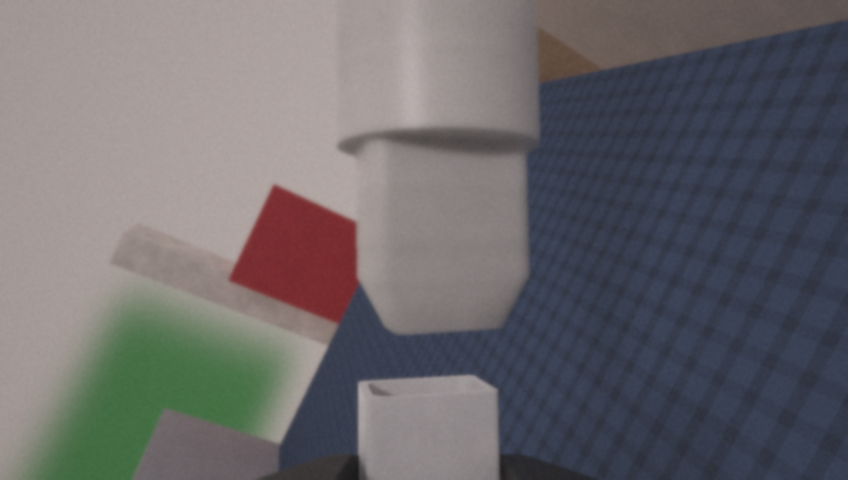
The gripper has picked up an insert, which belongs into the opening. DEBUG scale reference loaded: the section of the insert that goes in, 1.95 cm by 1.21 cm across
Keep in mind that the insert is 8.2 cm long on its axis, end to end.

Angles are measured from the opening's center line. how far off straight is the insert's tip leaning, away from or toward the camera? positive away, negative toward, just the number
+3°
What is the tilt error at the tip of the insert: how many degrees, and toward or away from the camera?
3° away from the camera
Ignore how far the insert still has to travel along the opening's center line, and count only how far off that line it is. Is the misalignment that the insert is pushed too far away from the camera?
No
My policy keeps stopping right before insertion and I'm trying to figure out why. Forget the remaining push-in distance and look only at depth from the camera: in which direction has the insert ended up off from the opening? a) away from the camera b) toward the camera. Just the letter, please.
b
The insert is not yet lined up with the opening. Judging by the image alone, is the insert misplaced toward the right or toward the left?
Toward the right
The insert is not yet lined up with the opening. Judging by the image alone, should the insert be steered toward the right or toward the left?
Toward the left
